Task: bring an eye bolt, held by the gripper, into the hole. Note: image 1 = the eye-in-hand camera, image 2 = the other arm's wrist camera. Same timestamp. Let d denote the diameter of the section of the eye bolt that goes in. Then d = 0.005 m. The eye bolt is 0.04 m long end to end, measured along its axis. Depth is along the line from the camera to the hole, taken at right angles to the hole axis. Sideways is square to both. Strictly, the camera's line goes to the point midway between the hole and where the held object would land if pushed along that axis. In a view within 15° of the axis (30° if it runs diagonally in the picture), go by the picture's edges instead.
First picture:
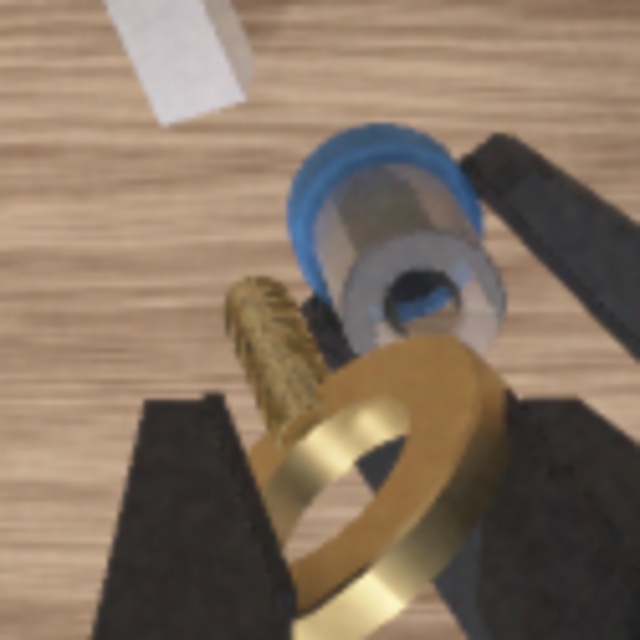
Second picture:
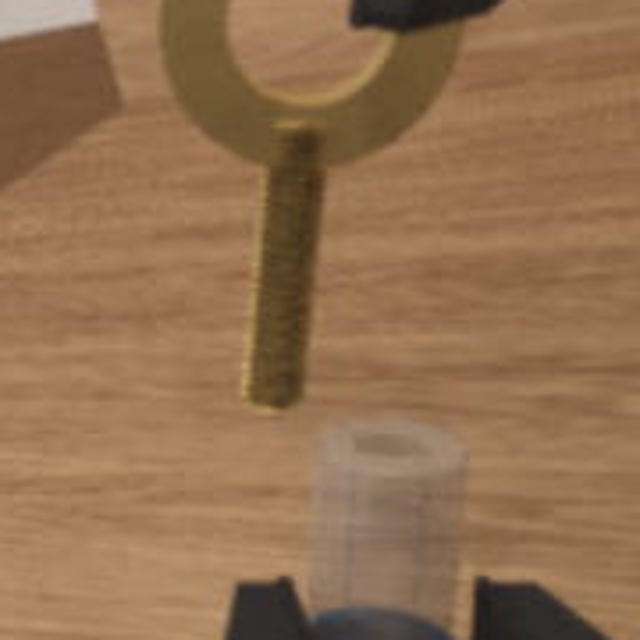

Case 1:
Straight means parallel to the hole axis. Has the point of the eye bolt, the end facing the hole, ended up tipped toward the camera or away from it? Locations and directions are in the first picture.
Toward the camera

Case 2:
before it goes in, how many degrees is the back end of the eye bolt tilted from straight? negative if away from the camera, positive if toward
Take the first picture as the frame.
-4°
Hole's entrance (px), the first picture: (423, 306)
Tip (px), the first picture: (257, 308)
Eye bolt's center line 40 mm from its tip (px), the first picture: (382, 583)
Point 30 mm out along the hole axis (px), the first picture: (505, 478)
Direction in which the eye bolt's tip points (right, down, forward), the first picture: [-0.02, -0.28, 0.96]
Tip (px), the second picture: (271, 400)
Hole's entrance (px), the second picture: (392, 442)
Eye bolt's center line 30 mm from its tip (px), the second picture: (309, 14)
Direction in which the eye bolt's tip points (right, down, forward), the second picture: [-0.03, 0.91, 0.42]
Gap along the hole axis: 0.3 mm
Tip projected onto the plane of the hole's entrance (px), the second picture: (271, 405)
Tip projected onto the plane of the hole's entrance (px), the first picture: (256, 307)

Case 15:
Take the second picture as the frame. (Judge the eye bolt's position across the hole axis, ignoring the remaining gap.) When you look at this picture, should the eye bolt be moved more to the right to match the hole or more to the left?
right
